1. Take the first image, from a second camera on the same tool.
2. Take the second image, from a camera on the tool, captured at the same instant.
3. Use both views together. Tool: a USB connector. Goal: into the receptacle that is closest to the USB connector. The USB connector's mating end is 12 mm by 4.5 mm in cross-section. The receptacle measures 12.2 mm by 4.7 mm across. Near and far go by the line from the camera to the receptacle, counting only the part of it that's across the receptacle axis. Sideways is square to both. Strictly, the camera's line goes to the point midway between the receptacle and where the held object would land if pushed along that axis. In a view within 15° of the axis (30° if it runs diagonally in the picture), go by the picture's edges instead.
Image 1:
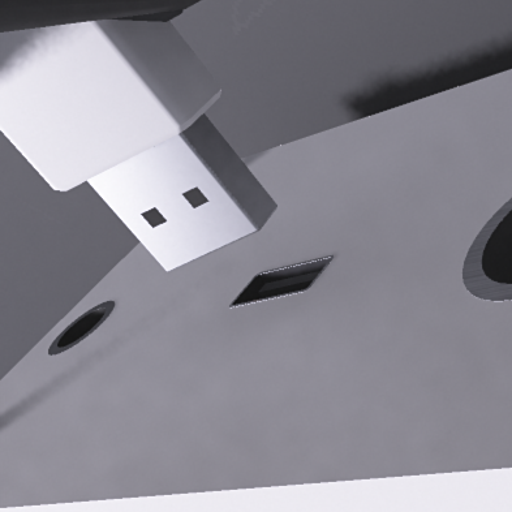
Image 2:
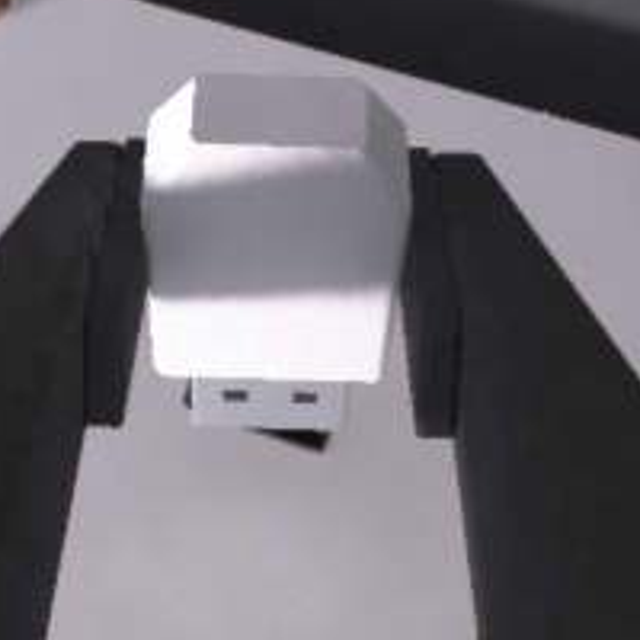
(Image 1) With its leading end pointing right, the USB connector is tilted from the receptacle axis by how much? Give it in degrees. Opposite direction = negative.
-1

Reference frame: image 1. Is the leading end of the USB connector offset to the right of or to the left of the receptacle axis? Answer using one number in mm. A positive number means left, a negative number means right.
1

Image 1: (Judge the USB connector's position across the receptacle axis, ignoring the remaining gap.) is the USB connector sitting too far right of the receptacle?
no

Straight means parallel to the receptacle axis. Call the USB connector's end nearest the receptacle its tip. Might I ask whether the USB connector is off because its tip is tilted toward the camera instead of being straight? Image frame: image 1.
Yes

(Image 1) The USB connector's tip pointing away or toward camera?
toward

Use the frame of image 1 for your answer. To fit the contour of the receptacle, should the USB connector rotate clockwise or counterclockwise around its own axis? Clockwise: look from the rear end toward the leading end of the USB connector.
clockwise

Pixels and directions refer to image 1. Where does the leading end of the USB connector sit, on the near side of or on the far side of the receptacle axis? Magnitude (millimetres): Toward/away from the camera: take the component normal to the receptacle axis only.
near side, 3 mm

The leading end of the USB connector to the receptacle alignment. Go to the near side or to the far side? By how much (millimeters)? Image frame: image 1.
far side, 3 mm

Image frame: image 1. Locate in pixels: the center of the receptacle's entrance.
(281, 281)

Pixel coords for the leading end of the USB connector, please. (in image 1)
(223, 240)

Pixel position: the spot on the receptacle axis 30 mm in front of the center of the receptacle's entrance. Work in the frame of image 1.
(77, 48)

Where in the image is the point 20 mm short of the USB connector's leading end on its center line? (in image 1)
(84, 73)

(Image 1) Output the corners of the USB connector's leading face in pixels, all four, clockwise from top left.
(189, 248), (280, 205), (260, 231), (167, 274)

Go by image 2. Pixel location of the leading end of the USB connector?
(270, 399)

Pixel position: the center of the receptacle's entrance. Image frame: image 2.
(261, 399)

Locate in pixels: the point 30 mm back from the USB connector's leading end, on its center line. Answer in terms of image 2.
(276, 195)

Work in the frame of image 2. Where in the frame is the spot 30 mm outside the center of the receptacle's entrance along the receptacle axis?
(268, 230)

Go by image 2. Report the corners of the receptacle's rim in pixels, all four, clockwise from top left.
(203, 349), (337, 393), (322, 451), (185, 404)

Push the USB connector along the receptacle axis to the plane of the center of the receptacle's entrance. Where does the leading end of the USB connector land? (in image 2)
(268, 437)

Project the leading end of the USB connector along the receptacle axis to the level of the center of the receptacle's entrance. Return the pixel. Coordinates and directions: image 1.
(275, 298)

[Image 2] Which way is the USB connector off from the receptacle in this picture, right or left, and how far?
Right, 1 mm

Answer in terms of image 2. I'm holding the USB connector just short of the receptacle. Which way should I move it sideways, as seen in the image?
Left.
